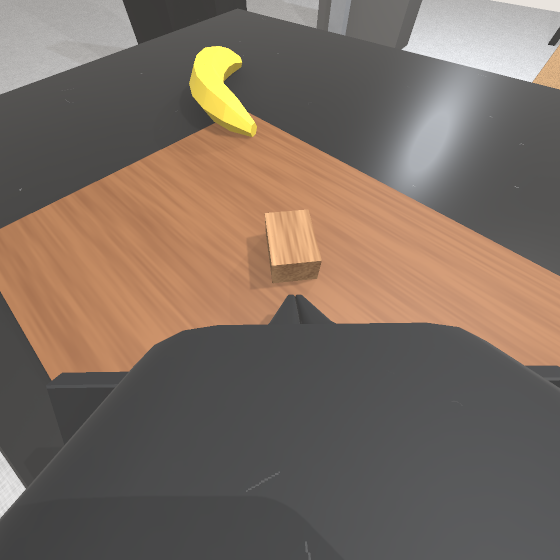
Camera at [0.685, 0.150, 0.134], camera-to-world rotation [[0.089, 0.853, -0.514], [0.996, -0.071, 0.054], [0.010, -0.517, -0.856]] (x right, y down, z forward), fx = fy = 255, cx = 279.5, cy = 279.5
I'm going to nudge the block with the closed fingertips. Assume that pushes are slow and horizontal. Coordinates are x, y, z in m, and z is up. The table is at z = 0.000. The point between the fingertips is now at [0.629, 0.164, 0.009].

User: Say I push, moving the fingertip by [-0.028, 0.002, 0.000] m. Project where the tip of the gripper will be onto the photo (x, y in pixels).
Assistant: [292, 266]

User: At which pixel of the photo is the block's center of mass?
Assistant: [290, 245]

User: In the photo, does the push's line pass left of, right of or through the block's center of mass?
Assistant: Through it

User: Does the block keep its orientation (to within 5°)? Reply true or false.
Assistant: true

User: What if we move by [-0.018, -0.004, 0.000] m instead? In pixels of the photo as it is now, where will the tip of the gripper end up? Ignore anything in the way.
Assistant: [283, 280]
